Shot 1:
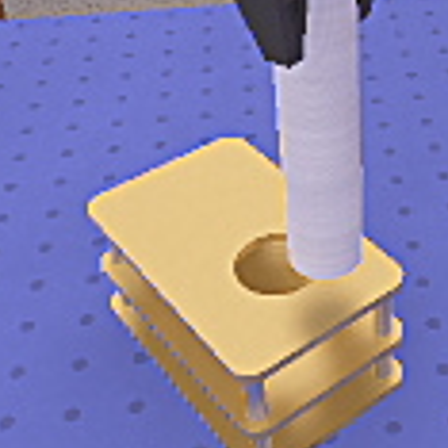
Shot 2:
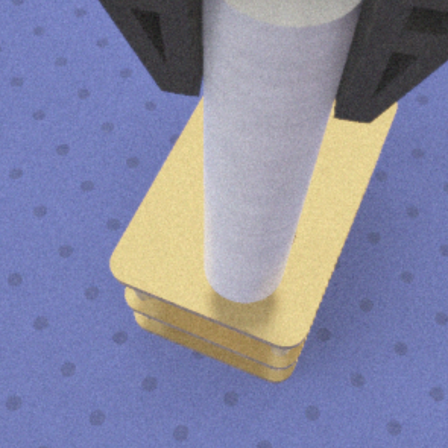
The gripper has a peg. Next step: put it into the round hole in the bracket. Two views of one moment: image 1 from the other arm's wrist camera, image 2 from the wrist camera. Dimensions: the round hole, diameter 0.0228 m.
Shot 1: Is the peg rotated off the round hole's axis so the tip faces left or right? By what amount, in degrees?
left, 0.3 degrees
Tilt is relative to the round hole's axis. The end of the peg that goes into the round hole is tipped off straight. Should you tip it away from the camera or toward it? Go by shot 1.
away
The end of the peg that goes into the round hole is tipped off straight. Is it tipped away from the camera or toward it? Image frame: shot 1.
toward
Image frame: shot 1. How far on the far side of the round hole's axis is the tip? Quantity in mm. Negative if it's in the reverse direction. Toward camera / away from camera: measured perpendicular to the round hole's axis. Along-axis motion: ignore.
-10
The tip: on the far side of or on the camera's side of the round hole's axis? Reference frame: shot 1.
camera's side
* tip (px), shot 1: (325, 254)
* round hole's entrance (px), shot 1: (278, 263)
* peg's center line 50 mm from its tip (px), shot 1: (316, 75)
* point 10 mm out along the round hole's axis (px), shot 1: (275, 234)
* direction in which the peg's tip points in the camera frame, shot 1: [0.00, 0.85, 0.53]
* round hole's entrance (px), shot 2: (251, 226)
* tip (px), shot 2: (244, 265)
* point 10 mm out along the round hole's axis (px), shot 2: (252, 206)
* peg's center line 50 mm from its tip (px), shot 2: (264, 126)
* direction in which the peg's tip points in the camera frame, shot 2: [-0.12, 0.41, 0.90]
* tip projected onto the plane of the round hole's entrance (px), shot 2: (244, 283)
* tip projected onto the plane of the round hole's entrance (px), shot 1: (327, 287)
